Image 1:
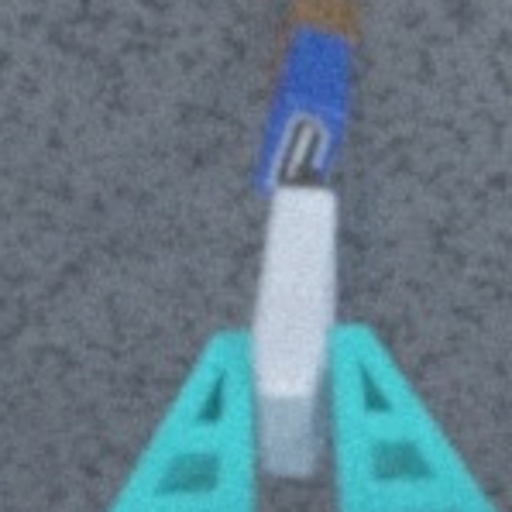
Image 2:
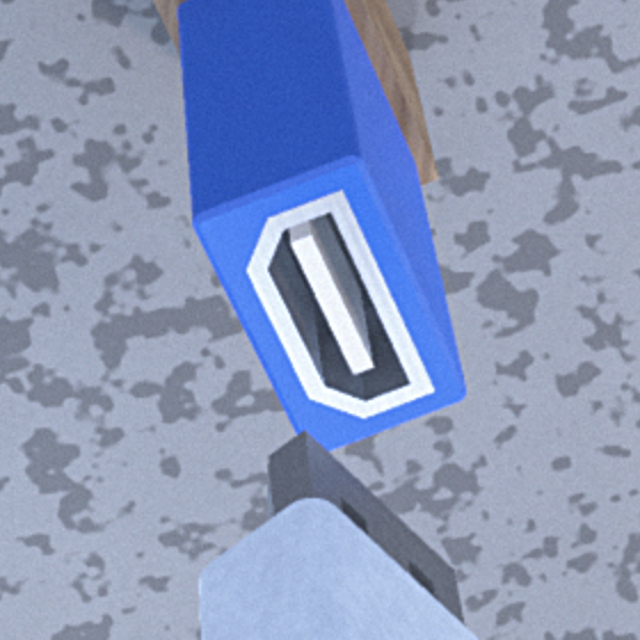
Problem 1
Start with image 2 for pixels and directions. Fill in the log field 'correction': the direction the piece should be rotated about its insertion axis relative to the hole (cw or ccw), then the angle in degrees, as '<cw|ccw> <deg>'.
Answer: cw 18

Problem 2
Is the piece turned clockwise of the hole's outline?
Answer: No.

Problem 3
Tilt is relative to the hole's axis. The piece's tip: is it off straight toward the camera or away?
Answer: Away, by 2°.

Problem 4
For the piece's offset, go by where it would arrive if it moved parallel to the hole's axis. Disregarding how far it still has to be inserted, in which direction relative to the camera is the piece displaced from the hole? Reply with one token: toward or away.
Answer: away

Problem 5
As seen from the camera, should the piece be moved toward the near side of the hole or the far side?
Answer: near

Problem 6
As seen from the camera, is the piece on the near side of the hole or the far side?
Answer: far

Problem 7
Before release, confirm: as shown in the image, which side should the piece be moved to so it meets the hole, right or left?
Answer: Right

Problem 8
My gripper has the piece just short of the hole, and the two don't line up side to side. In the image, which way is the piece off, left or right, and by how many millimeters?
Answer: Left, 0.9 mm

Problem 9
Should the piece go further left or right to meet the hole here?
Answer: right
